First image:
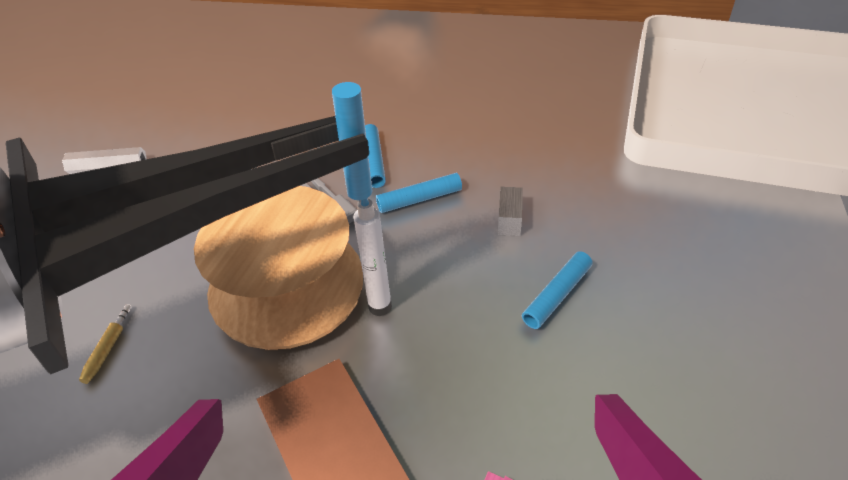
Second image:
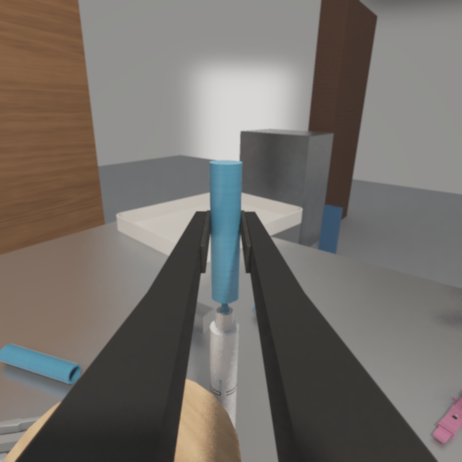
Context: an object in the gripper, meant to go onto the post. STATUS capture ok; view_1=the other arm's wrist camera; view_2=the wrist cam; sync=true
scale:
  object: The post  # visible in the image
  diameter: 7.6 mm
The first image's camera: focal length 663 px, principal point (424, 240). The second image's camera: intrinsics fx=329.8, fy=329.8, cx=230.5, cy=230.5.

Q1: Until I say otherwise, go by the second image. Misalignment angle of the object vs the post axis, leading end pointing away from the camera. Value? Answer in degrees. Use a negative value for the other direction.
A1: -1

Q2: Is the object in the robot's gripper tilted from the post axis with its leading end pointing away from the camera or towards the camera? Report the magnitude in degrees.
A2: 1° towards

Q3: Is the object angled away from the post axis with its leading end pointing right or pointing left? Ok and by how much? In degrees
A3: 1° right

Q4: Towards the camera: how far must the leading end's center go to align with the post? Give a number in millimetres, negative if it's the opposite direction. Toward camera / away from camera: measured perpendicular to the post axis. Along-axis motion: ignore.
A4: -2
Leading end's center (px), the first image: (359, 192)
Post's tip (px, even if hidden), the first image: (363, 195)
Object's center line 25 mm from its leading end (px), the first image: (353, 147)
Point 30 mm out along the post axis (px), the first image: (355, 142)
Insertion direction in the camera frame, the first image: [0.04, 0.68, 0.73]
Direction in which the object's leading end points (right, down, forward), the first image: [0.03, 0.70, 0.71]
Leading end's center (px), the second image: (225, 296)
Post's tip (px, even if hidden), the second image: (224, 300)
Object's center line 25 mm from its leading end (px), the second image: (225, 237)
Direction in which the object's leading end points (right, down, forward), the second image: [-0.01, 0.94, 0.33]
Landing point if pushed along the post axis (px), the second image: (225, 302)
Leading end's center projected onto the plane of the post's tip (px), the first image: (360, 197)
